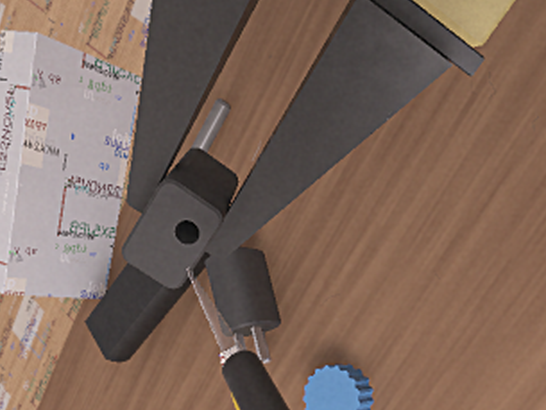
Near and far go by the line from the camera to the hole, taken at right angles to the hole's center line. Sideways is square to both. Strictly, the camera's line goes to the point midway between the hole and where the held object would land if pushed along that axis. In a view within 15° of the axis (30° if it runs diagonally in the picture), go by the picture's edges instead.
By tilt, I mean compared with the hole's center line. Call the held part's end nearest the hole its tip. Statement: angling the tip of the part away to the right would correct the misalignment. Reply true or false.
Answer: true
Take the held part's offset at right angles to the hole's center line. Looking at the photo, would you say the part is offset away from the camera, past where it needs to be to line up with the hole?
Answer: Yes
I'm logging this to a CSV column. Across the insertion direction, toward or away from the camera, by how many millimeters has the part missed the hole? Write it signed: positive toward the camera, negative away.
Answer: -4
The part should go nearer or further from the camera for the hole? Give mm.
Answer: Nearer, 4 mm.
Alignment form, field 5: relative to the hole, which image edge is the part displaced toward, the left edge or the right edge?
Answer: Right edge
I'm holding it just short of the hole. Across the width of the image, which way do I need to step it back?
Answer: To the left.
